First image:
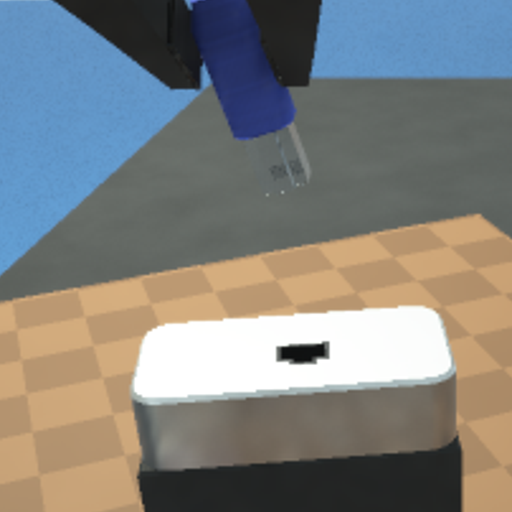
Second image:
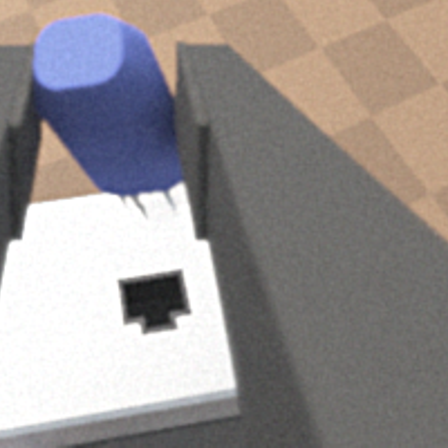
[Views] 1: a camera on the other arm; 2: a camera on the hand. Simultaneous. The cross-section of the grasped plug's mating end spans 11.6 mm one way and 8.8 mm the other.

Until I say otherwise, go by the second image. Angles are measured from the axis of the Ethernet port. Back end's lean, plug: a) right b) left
b

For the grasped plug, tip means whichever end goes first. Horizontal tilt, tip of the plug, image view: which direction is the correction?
Left
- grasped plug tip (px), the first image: (288,183)
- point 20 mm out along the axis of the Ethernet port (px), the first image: (296,282)
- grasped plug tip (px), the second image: (161,187)
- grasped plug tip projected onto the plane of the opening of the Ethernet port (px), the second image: (151,279)

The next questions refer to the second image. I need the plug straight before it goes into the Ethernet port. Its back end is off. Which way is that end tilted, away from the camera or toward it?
Toward the camera.
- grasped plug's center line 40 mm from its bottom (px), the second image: (93,76)

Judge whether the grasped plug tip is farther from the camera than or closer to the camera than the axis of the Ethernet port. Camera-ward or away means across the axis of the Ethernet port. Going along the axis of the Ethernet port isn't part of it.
farther

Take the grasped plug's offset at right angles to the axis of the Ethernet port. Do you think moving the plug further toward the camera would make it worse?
No

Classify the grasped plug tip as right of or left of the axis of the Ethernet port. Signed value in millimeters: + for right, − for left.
-1

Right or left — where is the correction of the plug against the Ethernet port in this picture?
Right
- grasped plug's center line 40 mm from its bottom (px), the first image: (225,21)

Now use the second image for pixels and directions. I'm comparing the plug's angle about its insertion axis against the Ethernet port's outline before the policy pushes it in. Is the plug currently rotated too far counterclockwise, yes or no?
No.

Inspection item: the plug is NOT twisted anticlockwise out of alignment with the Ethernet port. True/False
True
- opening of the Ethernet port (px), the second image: (153,296)
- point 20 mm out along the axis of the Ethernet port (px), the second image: (158,261)
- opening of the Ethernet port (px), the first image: (302,352)
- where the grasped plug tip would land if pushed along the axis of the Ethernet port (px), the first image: (302,346)

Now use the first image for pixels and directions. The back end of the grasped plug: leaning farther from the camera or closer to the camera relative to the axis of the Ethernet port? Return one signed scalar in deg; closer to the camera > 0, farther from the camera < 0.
1
